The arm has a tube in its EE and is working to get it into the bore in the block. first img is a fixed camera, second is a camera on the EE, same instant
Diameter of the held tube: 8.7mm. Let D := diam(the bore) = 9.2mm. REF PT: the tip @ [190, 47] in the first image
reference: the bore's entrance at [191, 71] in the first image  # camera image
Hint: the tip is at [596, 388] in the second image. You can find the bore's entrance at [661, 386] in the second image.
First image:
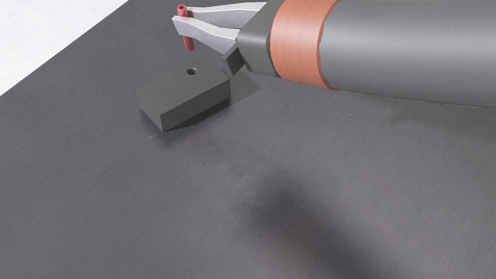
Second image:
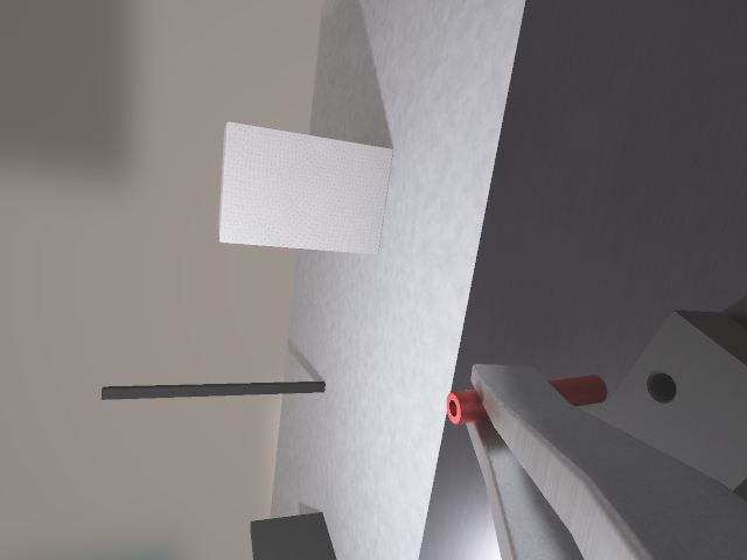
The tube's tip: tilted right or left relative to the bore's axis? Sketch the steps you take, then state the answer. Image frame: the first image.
Tip at [190, 47]
50 mm back along its center line: [181, 7]
If it were straight, that would be at [185, 5]
The difference has a component of 3.6 px left
At about 1.1 px/mm, that's 3.6 / 1.1 = 3.3 mm
Its back end leans asin(3.3 / 50) = 4° that way, so its tip points right
Answer: Right
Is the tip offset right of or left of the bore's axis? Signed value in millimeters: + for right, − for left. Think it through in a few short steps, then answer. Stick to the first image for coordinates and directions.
Tip at [190, 47], bore at [191, 71]
Gap along the axis ≈ 30.1 mm
Pushed straight in, it lands at [192, 71]
Its miss has a component of 1.2 px right
Scale that way ≈ 1.0 px/mm
Offset = 1.2 / 1.0 = 1.2 mm
Answer: +1.2
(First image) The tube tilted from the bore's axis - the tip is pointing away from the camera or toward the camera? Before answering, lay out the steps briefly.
Tip at [190, 47]
50 mm back along its center line: [181, 7]
If it were straight, that would be at [185, 5]
The difference has a component of 2.0 px toward the camera
At about 0.65 px/mm, that's 2.0 / 0.65 = 3.1 mm
Its back end leans asin(3.1 / 50) = 4° that way, so its tip points away from the camera
Answer: Away
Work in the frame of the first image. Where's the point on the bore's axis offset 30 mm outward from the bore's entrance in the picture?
[188, 47]
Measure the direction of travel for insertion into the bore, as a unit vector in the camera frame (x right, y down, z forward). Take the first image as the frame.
[0.02, 0.67, 0.74]
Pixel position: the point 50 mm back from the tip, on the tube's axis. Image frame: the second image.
[453, 408]
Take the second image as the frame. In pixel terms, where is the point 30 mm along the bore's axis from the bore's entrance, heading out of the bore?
[593, 389]
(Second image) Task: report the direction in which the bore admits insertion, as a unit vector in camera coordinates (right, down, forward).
[0.94, 0.05, 0.35]
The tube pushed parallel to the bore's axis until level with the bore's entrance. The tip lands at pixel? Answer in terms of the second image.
[664, 386]
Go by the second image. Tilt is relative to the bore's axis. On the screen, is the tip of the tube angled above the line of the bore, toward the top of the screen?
Yes
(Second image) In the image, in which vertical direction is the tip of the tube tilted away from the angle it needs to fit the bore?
Up
